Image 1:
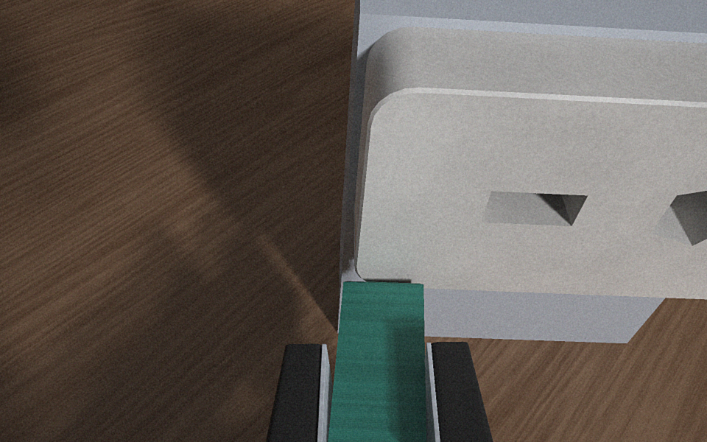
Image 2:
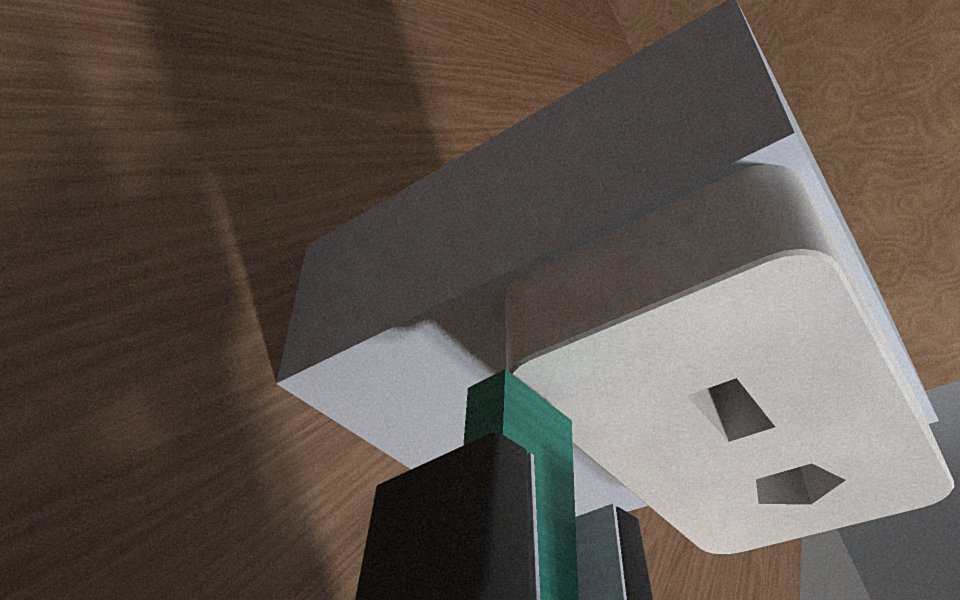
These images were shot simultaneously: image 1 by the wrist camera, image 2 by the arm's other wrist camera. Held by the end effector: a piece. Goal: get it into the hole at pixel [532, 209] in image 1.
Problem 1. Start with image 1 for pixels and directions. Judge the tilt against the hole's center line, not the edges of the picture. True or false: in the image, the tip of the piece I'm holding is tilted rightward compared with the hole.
True
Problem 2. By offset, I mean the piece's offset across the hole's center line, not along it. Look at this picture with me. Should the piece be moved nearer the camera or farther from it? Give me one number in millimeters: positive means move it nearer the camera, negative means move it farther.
+18.0 mm
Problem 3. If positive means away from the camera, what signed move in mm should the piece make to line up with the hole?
-18.0 mm
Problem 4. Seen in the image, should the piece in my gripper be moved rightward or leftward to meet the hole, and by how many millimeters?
Rightward, 31.5 mm
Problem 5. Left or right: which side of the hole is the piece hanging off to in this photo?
left
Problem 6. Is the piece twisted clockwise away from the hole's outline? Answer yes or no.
No
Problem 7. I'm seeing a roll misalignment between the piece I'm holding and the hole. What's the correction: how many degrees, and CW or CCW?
6° CW
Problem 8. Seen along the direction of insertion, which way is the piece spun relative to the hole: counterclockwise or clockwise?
It's spun counterclockwise.
